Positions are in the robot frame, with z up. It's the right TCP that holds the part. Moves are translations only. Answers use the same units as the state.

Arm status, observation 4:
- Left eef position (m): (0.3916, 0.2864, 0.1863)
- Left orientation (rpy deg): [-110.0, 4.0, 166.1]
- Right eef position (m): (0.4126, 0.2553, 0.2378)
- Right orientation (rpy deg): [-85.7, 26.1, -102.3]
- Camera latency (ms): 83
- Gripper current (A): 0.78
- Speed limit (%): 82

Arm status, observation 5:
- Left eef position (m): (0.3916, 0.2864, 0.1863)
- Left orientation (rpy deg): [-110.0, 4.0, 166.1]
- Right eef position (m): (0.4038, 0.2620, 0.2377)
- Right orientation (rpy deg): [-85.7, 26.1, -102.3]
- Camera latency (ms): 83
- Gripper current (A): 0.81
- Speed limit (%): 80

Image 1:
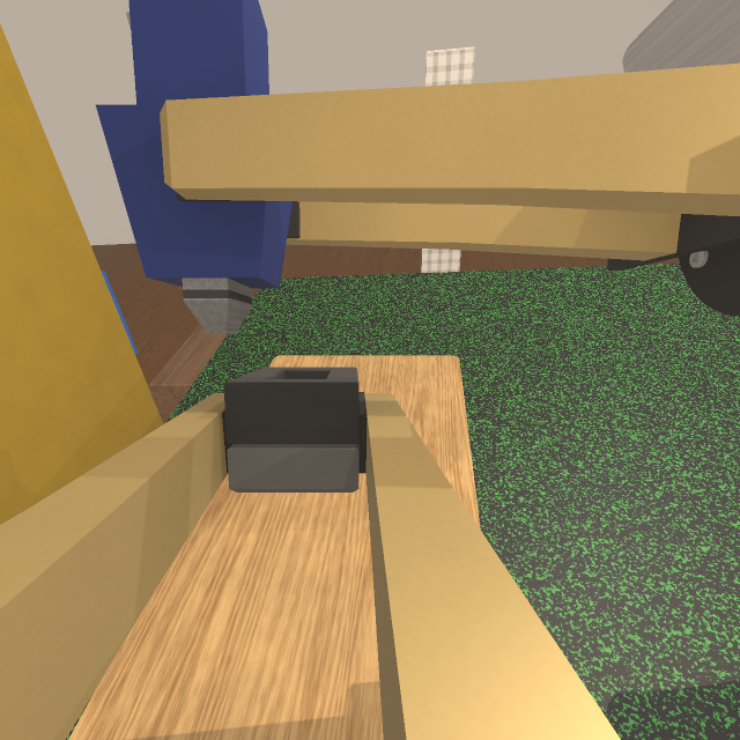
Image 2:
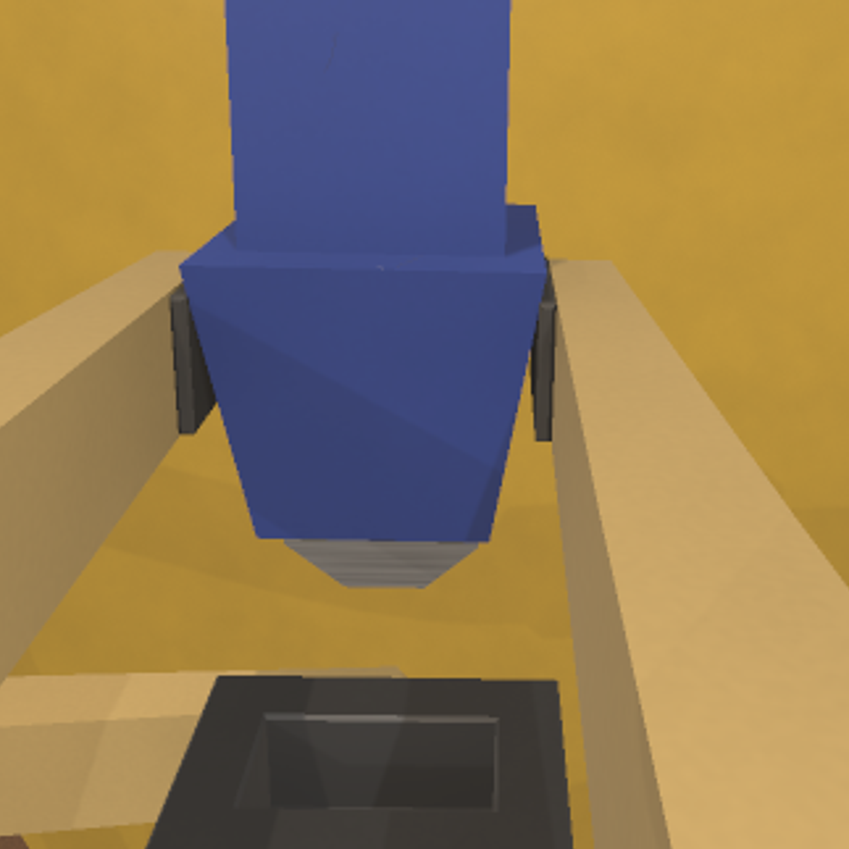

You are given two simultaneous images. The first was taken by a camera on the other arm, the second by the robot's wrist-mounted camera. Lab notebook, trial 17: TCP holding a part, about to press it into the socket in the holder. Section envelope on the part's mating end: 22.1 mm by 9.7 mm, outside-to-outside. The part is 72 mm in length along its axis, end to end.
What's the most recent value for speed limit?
80%
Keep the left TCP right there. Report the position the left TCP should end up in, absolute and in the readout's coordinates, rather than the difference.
(0.3916, 0.2864, 0.1863)
